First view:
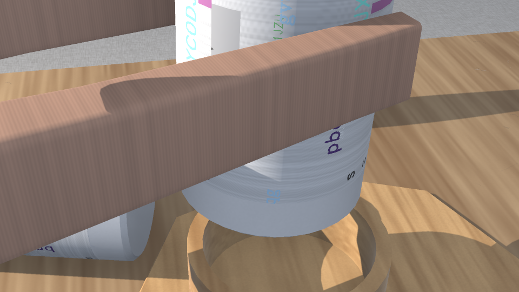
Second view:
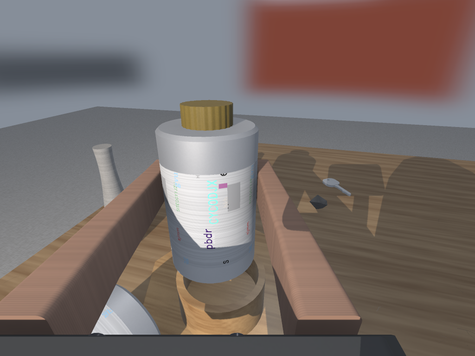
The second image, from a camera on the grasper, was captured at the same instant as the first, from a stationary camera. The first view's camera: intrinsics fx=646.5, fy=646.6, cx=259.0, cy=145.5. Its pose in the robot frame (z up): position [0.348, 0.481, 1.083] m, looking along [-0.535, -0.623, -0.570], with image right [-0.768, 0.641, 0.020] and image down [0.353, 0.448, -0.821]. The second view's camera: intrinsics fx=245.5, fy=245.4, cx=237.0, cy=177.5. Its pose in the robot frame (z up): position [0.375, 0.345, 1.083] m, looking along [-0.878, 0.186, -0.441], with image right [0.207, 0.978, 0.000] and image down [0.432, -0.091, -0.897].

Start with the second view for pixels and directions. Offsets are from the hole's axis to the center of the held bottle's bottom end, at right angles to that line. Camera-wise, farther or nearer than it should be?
Nearer

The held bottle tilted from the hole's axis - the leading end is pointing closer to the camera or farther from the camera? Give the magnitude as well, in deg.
2.0° closer

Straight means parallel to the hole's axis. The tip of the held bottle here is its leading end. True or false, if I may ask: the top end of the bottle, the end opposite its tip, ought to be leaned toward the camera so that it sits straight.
True
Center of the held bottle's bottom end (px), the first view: (269, 180)
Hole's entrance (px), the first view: (289, 239)
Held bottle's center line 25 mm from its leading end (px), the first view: (274, 115)
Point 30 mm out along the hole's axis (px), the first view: (293, 170)
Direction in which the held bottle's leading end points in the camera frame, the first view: [-0.05, 0.83, 0.56]
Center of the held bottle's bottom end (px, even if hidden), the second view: (214, 253)
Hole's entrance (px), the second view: (221, 271)
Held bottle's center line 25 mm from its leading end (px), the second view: (212, 225)
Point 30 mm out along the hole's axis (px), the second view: (219, 242)
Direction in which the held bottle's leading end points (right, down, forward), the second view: [0.00, 0.91, 0.41]
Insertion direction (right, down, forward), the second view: [0.00, 0.90, 0.44]
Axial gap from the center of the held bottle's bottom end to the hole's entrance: 25.0 mm
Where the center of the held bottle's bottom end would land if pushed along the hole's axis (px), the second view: (215, 277)
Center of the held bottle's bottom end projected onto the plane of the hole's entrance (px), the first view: (267, 237)

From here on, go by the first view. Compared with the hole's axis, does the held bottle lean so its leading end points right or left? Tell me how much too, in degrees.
1.7° left

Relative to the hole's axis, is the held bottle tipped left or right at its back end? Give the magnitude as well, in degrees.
1.7° right

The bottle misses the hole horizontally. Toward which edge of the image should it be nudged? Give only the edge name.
right
